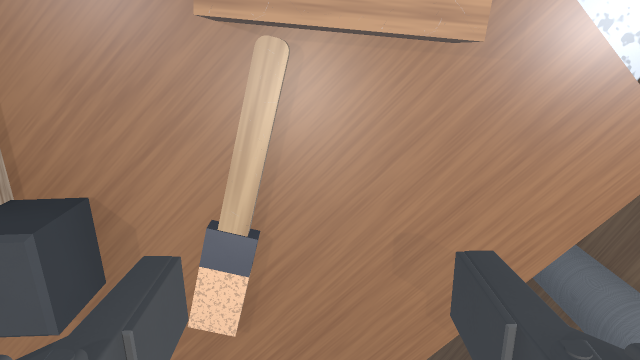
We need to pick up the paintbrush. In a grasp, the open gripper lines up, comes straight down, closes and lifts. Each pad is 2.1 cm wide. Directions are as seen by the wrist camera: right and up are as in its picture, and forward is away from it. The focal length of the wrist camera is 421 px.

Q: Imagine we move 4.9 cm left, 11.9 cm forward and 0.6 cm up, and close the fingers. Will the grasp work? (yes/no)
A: no
